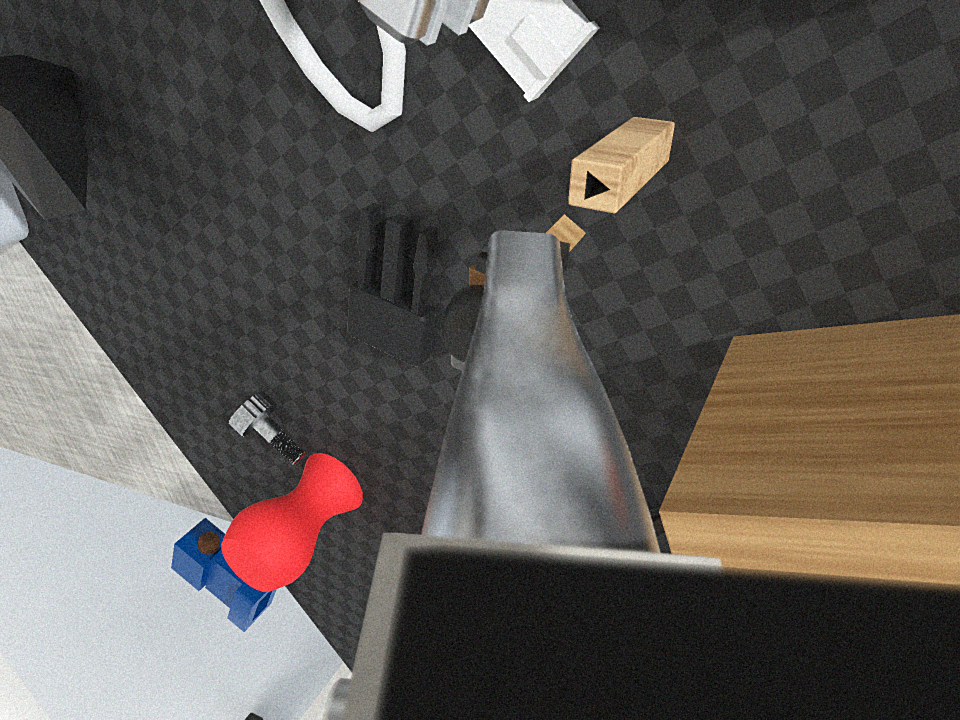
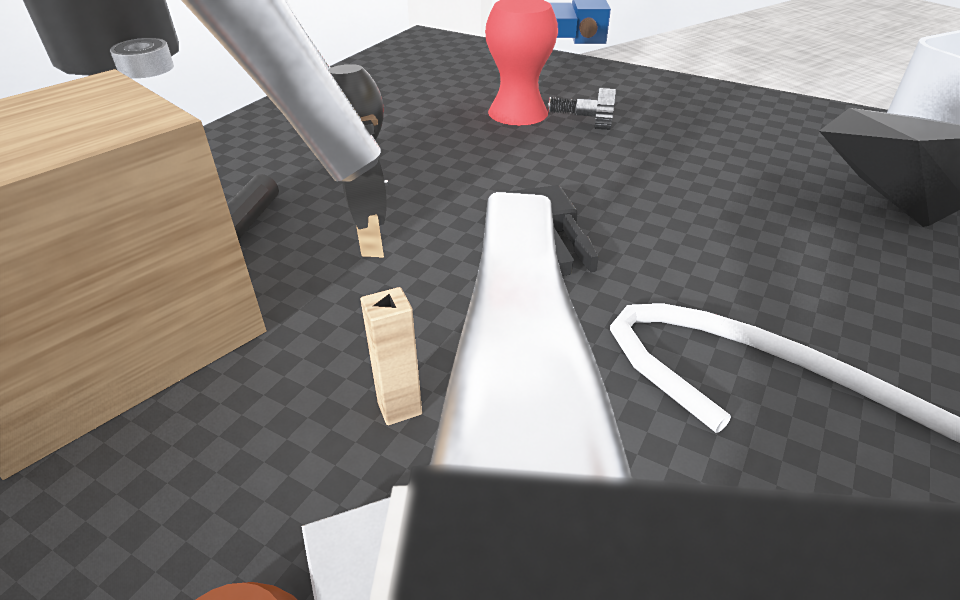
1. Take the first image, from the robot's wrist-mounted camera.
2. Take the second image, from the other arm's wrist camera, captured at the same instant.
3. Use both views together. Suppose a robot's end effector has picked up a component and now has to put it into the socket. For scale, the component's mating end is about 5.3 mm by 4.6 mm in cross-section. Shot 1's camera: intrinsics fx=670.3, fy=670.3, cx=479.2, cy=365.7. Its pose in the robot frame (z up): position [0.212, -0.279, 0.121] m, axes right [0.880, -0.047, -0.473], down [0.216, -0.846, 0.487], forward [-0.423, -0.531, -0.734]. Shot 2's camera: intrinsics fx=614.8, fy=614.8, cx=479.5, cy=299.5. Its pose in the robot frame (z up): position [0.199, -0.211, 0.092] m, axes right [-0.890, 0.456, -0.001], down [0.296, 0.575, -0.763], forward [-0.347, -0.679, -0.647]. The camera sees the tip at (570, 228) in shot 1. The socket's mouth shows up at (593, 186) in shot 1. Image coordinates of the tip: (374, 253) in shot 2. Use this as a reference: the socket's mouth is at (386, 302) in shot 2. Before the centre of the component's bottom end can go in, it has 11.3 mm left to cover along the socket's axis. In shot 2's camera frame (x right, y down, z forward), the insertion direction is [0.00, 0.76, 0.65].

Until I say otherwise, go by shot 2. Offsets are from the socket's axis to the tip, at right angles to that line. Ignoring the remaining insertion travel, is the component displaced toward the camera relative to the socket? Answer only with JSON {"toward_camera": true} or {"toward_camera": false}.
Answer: {"toward_camera": false}
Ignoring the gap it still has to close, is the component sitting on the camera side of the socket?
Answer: No
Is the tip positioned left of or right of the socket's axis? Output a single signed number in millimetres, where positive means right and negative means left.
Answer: -1.1
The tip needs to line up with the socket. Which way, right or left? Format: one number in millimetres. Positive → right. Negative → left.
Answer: 1.1
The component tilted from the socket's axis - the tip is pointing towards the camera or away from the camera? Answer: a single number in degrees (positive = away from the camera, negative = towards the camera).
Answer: -4
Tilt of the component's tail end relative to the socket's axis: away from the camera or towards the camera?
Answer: Away
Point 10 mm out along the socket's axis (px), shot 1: (575, 202)
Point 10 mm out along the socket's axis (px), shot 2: (381, 269)
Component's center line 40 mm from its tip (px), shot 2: (346, 77)
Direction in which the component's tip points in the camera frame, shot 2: [0.03, 0.80, 0.60]
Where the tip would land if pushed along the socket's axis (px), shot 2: (379, 291)
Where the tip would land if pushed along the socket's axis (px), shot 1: (591, 209)
